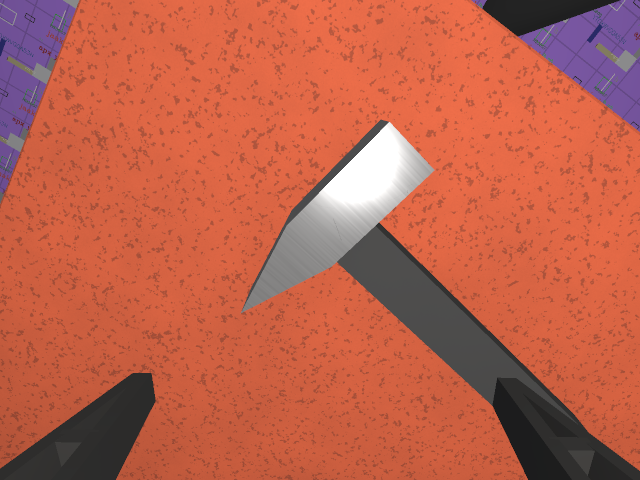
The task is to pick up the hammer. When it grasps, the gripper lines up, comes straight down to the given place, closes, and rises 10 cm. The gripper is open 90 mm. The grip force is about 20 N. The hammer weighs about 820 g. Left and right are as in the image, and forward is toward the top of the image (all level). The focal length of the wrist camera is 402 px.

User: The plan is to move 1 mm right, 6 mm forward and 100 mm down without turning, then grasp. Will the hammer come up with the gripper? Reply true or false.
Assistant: false

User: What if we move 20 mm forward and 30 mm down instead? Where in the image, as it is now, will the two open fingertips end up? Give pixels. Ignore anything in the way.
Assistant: [183, 272] and [466, 275]

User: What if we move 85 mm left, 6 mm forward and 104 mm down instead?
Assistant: [68, 238] and [245, 240]

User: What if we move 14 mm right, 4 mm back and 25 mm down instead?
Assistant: [228, 346] and [505, 349]

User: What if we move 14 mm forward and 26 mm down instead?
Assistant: [181, 293] and [467, 296]
